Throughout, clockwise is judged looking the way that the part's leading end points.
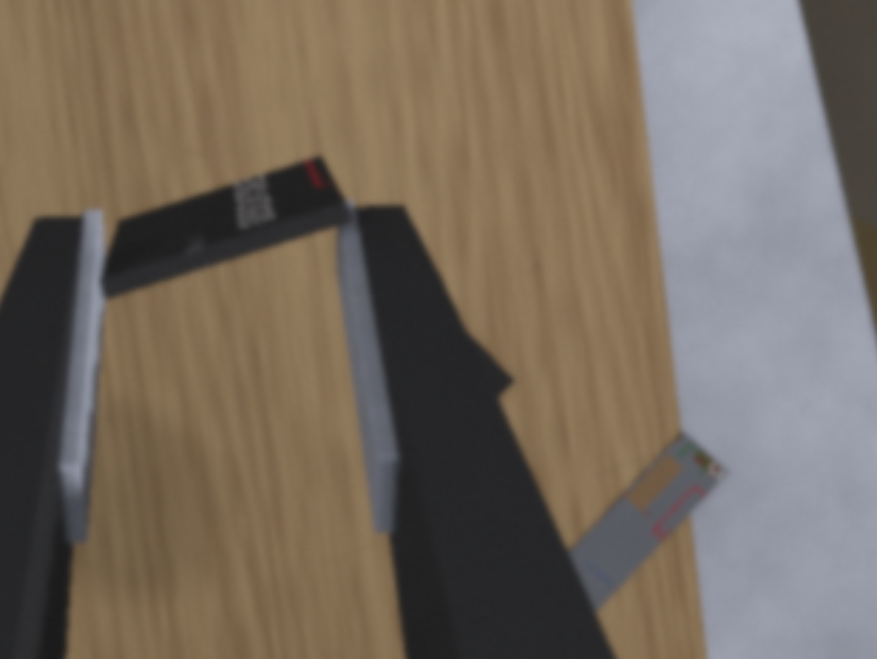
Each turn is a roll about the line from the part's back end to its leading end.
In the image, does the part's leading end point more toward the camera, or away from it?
Away
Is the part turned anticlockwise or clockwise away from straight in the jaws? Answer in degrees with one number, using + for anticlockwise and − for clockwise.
+16
